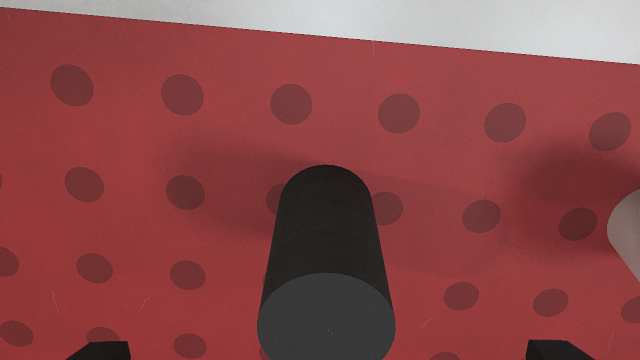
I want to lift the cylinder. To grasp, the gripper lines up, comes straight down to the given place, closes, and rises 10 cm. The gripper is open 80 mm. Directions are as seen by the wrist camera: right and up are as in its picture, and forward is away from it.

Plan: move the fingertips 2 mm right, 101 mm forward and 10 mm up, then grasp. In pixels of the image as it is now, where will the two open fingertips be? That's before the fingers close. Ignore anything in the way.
(230, 240) and (428, 239)

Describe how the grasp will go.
It slips out as the fingers close.

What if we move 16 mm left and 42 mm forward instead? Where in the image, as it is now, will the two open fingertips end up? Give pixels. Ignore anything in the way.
(130, 299) and (410, 298)

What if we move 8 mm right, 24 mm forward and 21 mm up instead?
(196, 232) and (517, 230)

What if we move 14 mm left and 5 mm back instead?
(49, 357) and (466, 356)

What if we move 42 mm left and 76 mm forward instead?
(94, 276) and (319, 275)

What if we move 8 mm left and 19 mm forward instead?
(127, 322) and (462, 321)

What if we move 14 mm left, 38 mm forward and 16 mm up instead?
(133, 246) and (420, 245)
